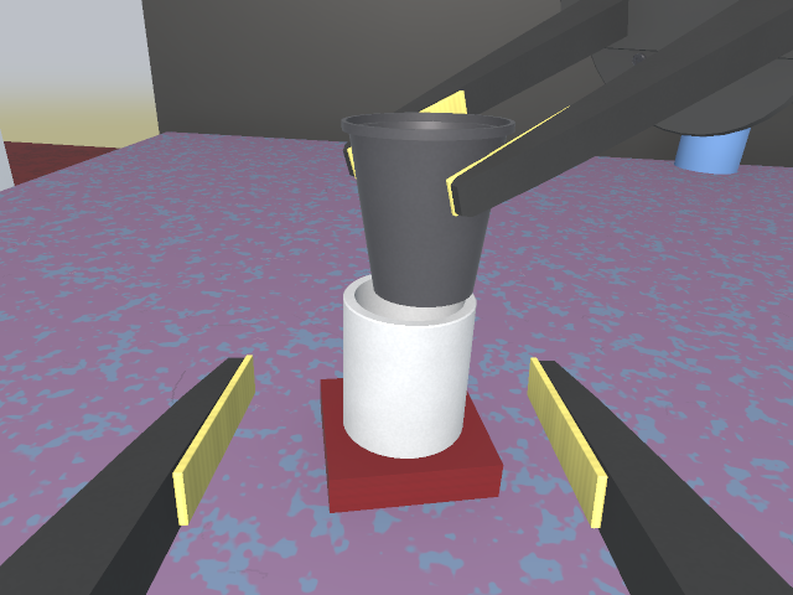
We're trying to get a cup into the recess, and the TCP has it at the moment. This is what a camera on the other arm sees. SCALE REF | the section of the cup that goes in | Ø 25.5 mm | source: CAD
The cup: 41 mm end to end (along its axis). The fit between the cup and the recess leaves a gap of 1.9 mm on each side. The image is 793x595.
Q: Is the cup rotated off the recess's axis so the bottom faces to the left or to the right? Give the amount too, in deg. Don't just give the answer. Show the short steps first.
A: Bottom at (423, 287)
30 mm back along its center line: (426, 169)
If it were straight, that would be at (431, 170)
The difference has a component of 4.7 px to the left
At about 4.27 px/mm, that's 4.7 / 4.27 = 1.1 mm
Its tail end leans asin(1.1 / 30) = 2° that way, so its bottom points to the right
Answer: 2 degrees right

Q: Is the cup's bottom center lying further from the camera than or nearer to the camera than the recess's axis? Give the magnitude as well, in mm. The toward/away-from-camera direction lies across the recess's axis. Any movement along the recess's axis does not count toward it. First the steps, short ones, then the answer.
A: Bottom at (423, 287), recess at (409, 295)
Gap along the axis ≈ 4.4 mm
Pushed straight in, it lands at (422, 302)
Its miss has a component of 6.4 px nearer to the camera
Scale that way ≈ 1.62 px/mm
Offset = 6.4 / 1.62 = 4.0 mm
Answer: 4.0 mm nearer

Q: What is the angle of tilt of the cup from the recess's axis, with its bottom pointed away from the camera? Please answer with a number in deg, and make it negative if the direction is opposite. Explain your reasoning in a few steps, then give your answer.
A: Bottom at (423, 287)
30 mm back along its center line: (426, 169)
If it were straight, that would be at (431, 170)
The difference has a component of 1.1 px further from the camera
At about 0.93 px/mm, that's 1.1 / 0.93 = 1.2 mm
Its tail end leans asin(1.2 / 30) = 2° that way, so its bottom points nearer to the camera
Answer: -2

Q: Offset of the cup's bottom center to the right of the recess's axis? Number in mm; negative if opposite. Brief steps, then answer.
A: Bottom at (423, 287), recess at (409, 295)
Gap along the axis ≈ 4.4 mm
Pushed straight in, it lands at (422, 302)
Its miss has a component of 12.7 px to the right
Scale that way ≈ 3.81 px/mm
Offset = 12.7 / 3.81 = 3.3 mm
Answer: 3.3
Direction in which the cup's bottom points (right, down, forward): [-0.01, 0.92, 0.39]
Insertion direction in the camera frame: [-0.04, 0.90, 0.43]
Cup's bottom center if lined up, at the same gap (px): (410, 280)
